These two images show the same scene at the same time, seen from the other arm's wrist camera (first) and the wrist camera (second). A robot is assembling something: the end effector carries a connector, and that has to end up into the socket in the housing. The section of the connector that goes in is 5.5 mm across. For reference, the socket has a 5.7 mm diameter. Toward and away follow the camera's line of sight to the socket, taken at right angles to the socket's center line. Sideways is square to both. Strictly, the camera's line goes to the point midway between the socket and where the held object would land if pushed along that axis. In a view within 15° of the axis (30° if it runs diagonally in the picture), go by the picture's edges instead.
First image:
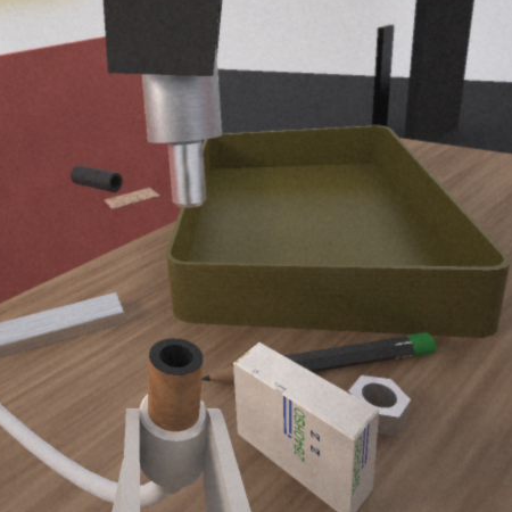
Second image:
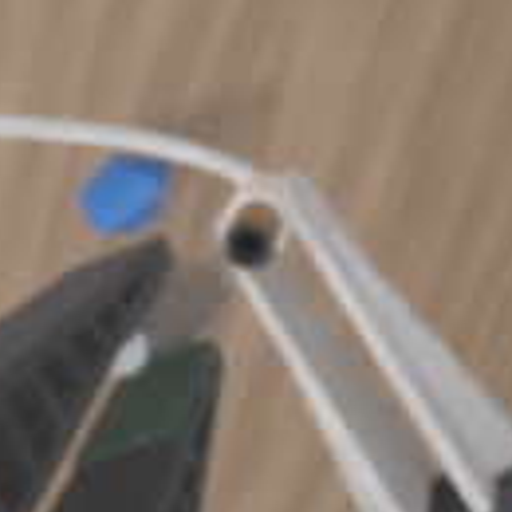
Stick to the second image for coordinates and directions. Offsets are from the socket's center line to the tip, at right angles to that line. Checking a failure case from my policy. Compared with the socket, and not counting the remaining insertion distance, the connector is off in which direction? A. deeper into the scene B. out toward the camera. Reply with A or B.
B
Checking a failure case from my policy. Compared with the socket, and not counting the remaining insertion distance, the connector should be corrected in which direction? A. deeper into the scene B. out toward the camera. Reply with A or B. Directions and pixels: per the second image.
A
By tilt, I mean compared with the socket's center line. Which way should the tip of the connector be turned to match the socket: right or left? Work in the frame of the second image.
Left
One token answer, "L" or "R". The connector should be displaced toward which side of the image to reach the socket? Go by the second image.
R
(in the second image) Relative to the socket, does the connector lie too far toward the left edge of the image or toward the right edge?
It lies too far toward the left edge.
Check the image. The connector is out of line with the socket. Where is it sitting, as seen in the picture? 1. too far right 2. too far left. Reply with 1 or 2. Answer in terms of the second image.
2
